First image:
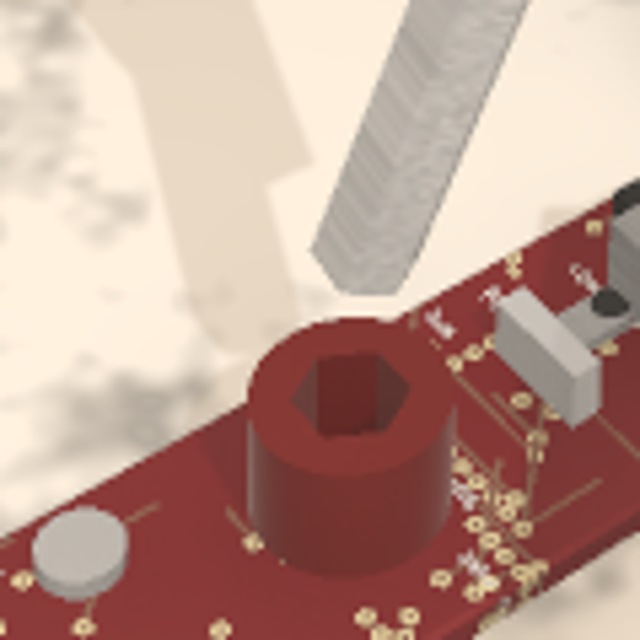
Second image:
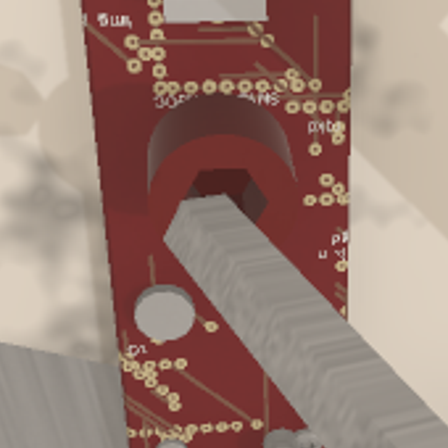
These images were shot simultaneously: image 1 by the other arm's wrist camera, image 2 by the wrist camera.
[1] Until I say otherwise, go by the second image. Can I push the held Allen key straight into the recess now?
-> No. Tilt the held Allen key's tail end 16° to the left and 5° away from the viewer, pivoting on its tip. Shift the held Allen key 2.3 mm to the right and 2.8 mm away from the viewer. Then slide it straight in.
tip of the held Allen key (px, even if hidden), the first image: (363, 257)
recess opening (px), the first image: (351, 394)
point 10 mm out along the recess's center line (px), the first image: (351, 300)
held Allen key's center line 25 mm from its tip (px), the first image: (447, 56)
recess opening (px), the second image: (224, 203)
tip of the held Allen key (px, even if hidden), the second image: (204, 231)
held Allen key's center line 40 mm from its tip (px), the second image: (371, 424)
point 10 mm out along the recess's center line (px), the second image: (229, 248)
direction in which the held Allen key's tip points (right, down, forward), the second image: [-0.46, -0.44, 0.78]
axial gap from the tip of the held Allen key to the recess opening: 11.0 mm
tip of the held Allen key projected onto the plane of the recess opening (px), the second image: (200, 181)
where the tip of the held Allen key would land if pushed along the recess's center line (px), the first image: (362, 359)
